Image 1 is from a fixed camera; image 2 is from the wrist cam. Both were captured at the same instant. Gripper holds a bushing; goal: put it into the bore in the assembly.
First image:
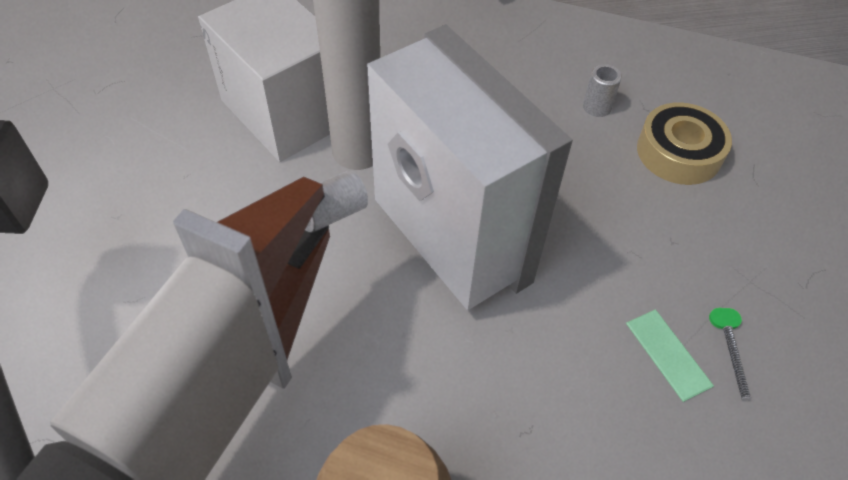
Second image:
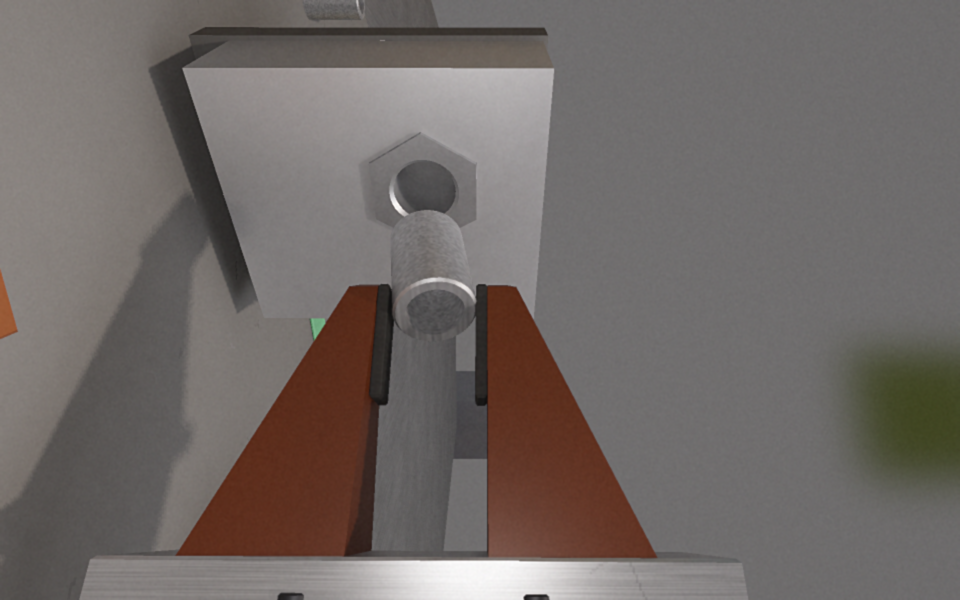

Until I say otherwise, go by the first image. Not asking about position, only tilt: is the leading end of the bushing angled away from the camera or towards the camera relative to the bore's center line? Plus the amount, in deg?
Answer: away, 9°
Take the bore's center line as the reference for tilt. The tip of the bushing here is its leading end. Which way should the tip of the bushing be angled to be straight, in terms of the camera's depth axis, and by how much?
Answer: Toward the camera, 9°
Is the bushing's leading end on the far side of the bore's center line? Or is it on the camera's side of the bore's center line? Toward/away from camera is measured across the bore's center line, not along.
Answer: camera's side
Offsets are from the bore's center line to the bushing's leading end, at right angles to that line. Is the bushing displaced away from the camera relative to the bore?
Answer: No
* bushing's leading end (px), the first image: (356, 189)
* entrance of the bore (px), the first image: (408, 167)
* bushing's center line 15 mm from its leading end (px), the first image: (322, 204)
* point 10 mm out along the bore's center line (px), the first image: (387, 178)
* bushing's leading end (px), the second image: (426, 241)
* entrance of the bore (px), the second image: (424, 193)
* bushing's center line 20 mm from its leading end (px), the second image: (433, 299)
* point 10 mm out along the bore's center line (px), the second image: (420, 211)
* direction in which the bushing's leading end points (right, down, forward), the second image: [-0.15, -0.64, 0.75]
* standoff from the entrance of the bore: 24 mm
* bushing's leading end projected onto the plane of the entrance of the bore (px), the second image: (434, 192)
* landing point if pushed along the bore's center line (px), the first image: (408, 163)
